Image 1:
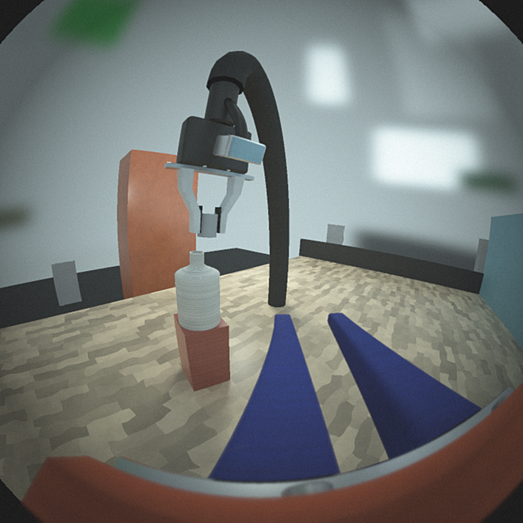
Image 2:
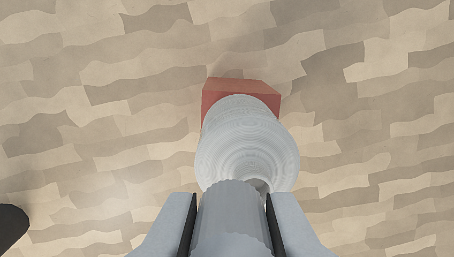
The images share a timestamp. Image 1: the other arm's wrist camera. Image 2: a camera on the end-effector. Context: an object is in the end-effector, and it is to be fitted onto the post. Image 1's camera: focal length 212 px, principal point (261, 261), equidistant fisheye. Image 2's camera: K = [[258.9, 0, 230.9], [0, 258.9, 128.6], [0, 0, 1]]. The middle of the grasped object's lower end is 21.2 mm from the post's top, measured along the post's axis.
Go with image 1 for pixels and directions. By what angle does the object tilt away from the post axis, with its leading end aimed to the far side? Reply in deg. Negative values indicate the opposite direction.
-1
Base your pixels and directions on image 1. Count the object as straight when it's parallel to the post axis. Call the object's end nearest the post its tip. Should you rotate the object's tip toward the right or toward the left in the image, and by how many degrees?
Toward the right, 2°
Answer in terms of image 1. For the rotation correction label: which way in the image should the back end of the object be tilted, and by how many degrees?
Left, 2°
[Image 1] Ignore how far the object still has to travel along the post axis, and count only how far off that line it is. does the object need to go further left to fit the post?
yes
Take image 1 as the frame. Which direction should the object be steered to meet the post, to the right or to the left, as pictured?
It should be steered to the left.
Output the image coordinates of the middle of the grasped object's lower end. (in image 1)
(206, 236)
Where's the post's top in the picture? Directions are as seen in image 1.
(196, 252)
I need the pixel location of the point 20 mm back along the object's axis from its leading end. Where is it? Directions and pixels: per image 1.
(207, 221)
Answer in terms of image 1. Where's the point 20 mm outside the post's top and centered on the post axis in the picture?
(196, 237)
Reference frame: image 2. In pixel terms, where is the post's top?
(253, 193)
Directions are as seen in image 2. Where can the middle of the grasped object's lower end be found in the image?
(231, 208)
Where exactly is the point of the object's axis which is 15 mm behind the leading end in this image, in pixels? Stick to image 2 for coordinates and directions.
(231, 233)
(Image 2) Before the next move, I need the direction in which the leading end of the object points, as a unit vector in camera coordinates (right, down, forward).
[0.00, -0.29, 0.96]
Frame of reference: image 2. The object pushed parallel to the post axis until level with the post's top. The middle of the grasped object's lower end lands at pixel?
(229, 182)
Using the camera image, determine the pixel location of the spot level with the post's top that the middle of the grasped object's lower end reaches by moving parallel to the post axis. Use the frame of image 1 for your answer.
(206, 252)
